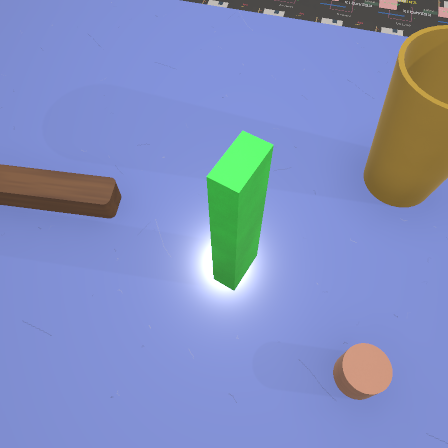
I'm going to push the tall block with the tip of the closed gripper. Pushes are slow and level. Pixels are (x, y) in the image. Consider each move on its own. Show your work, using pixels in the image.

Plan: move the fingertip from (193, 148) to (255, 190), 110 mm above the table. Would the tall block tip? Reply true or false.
Center of mass: (237, 225)
The push is 110 mm up, and the edge of the base is 9 mm past the center of mass.
Tipping takes table friction over about 0.1, and most tables have more.
Answer: true

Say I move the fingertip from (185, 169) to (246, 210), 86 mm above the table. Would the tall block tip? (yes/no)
Center of mass: (237, 225)
The push is 86 mm up, and the edge of the base is 9 mm past the center of mass.
Tipping takes table friction over about 0.1, and most tables have more.
Answer: yes
